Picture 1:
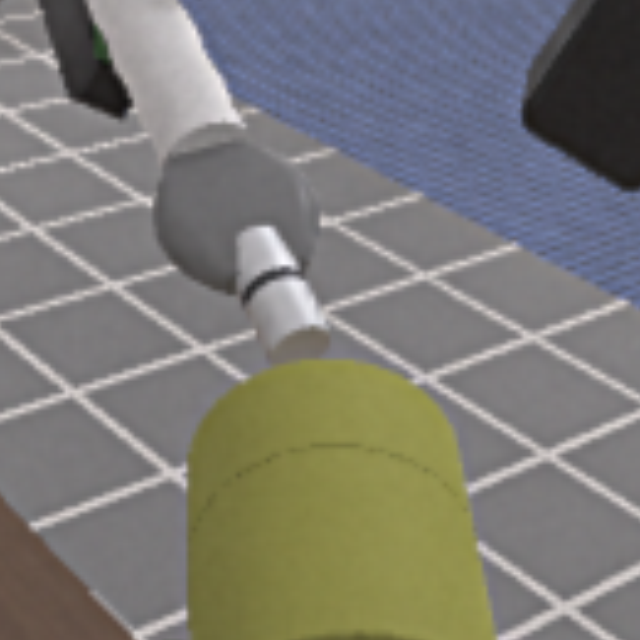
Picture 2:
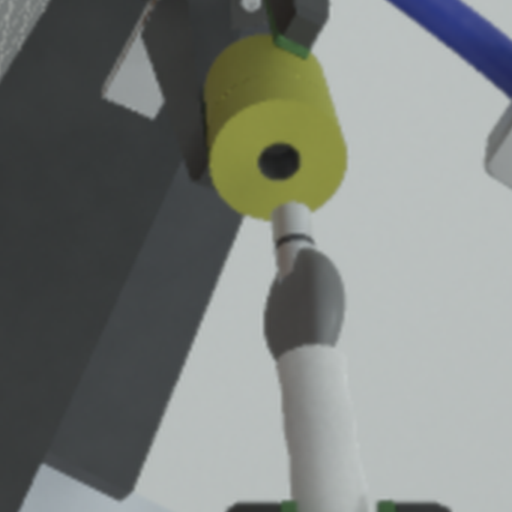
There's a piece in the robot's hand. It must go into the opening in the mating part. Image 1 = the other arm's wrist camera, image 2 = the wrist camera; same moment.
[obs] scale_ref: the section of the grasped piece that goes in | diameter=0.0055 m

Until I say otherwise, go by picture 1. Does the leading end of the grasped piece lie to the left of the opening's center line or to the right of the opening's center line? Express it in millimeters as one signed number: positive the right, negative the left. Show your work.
Tip at [300, 348], opening at [323, 468]
Gap along the axis ≈ 12.0 mm
Pushed straight in, it lands at [311, 458]
Its miss has a component of 10.5 px to the left
Scale that way ≈ 13.42 px/mm
Offset = 10.5 / 13.42 = 0.8 mm
Answer: -0.8
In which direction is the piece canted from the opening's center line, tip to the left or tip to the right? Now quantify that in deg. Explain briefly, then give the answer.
Tip at [300, 348]
30 mm back along its center line: [176, 92]
If it were straight, that would be at [279, 134]
The difference has a component of 96.7 px to the left
At about 10.53 px/mm, that's 96.7 / 10.53 = 9.2 mm
Its tail end leans asin(9.2 / 30) = 18° that way, so its tip points to the right
Answer: 18 deg right
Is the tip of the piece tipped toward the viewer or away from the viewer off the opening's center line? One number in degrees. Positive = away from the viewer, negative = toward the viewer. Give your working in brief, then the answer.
Tip at [300, 348]
30 mm back along its center line: [176, 92]
If it were straight, that would be at [279, 134]
The difference has a component of 66.0 px toward the viewer
At about 9.0 px/mm, that's 66.0 / 9.0 = 7.3 mm
Its tail end leans asin(7.3 / 30) = 14° that way, so its tip points away from the viewer
Answer: 14
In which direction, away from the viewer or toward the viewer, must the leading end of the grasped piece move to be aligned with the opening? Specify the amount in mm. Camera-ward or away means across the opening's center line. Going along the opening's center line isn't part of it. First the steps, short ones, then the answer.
Picture 1: tip at [300, 348], opening at [323, 468]
Picture 2: tip at [290, 213], opening at [279, 161]
Let g be the gap along the axis, d the offset away from picture 1's camera, and s the offset to the right in picture 1
s ≈ -0.8 mm
In picture 1 it looks 9.0 mm out along the axis: 0.69 g - 0.72 d = 9.0
In picture 2 it looks 0.1 mm across the axis (right is positive): -0.71 d + 0.7 s = 0.1
Solving: g = 12.1 mm, d = -0.9 mm
Answer: 0.9 mm away
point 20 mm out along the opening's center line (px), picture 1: [304, 292]
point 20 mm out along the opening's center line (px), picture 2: [293, 240]
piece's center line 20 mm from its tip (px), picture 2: [309, 351]
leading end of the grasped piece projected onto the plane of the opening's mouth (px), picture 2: [281, 169]
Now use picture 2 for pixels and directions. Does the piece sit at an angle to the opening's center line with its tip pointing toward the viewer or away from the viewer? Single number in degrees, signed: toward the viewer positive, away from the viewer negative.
23
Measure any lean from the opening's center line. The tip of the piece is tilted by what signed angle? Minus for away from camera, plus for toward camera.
+23°
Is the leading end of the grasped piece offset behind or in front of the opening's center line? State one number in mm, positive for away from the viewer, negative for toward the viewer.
1.2
